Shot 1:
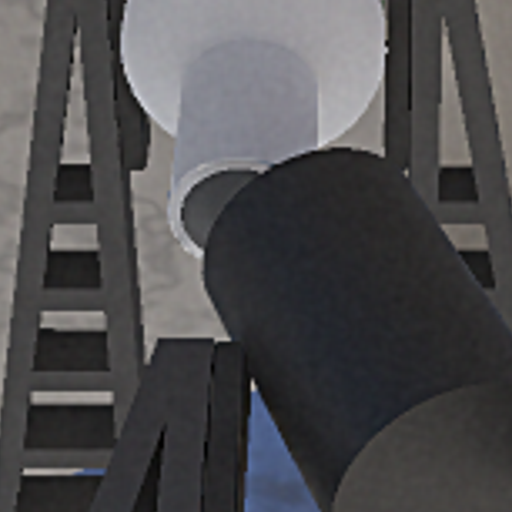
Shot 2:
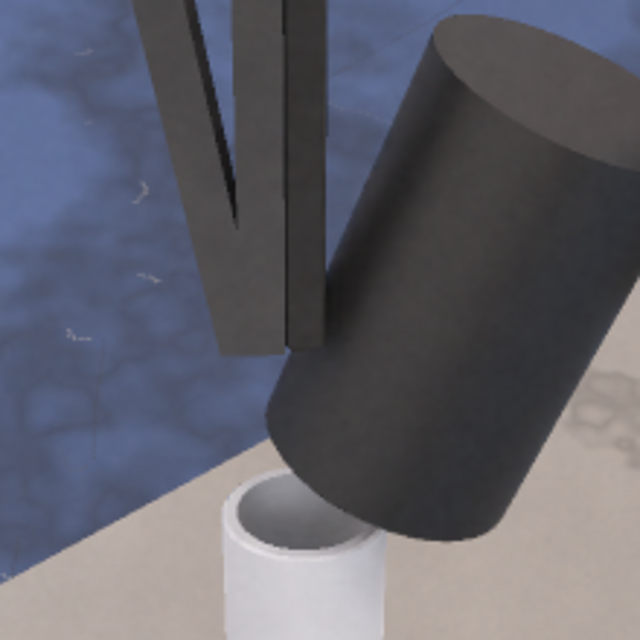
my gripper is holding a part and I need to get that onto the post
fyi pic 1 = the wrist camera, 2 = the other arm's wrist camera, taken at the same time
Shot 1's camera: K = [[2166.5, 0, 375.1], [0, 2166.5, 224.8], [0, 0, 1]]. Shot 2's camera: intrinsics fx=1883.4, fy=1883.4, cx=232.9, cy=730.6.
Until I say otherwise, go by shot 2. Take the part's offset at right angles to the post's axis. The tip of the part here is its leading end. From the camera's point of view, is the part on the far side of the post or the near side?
The far side
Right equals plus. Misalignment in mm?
5.2 mm
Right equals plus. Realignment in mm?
-5.2 mm
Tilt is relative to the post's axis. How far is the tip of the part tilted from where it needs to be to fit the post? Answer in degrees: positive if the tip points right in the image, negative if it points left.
-22°
